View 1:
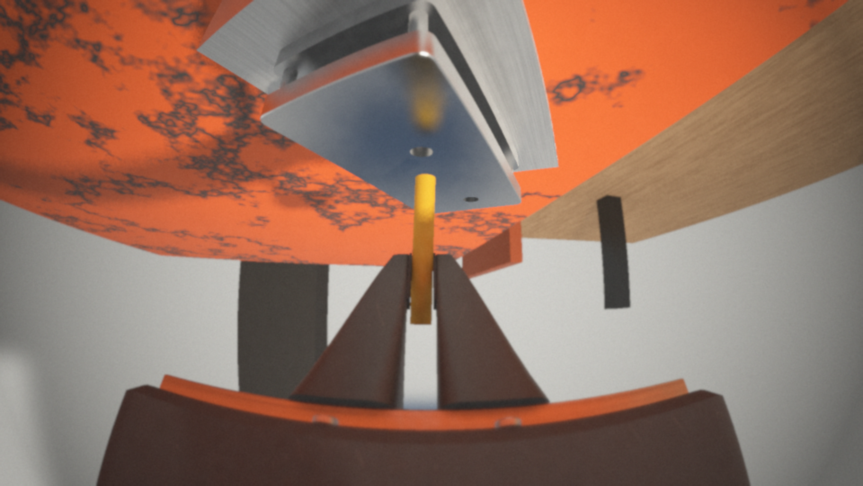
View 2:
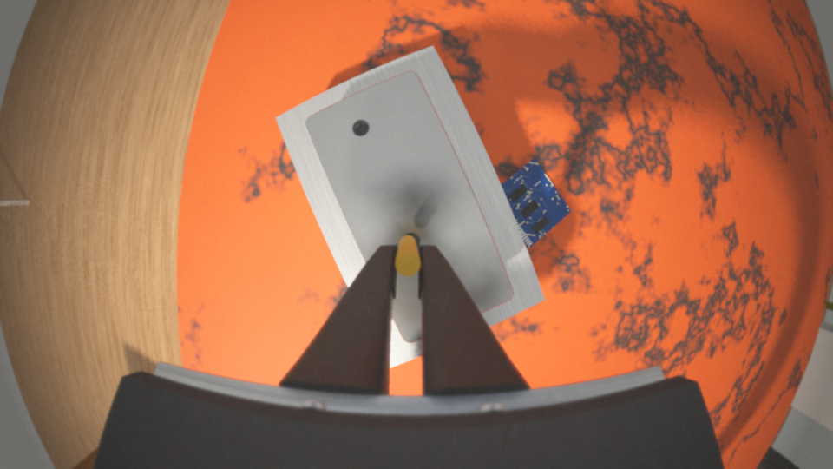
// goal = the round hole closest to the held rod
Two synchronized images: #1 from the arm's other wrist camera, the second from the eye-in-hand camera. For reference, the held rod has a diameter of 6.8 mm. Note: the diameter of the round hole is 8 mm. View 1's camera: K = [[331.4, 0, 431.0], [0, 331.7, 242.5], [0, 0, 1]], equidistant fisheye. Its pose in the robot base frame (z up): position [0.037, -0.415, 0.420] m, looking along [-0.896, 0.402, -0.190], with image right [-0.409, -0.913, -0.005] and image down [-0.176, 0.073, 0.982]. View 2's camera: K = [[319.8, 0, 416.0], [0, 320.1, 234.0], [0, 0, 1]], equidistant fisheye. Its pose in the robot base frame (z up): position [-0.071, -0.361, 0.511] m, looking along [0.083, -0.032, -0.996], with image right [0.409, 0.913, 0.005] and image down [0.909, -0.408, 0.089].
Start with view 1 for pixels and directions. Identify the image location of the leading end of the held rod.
(425, 178)
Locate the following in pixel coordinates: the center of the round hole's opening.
(421, 152)
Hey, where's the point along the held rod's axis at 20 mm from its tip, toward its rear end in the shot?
(423, 235)
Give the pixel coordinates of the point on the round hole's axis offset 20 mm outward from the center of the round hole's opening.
(420, 206)
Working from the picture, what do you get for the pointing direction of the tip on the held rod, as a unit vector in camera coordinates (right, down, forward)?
[0.03, -0.98, 0.19]
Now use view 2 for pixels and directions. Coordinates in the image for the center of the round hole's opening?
(411, 241)
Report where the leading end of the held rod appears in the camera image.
(407, 243)
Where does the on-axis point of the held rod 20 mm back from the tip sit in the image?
(407, 249)
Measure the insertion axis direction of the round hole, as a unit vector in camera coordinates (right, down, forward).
[0.00, -0.09, 1.00]
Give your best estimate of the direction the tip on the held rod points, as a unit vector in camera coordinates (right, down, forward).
[-0.03, -0.09, 1.00]
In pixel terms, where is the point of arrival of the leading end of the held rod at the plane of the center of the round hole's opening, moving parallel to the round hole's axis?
(408, 240)
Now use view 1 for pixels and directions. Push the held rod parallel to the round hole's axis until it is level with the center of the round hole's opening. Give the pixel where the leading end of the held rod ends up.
(425, 152)
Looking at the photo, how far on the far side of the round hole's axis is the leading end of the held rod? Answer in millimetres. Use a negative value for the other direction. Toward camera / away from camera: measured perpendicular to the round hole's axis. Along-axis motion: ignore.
0
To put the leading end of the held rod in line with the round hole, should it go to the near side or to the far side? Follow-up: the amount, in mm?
0 mm
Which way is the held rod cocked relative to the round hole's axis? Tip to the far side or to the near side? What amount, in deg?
0°
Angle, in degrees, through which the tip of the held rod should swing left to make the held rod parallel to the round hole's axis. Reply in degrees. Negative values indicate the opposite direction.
1
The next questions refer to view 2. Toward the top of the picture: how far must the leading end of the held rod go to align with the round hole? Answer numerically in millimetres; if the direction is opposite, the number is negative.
0
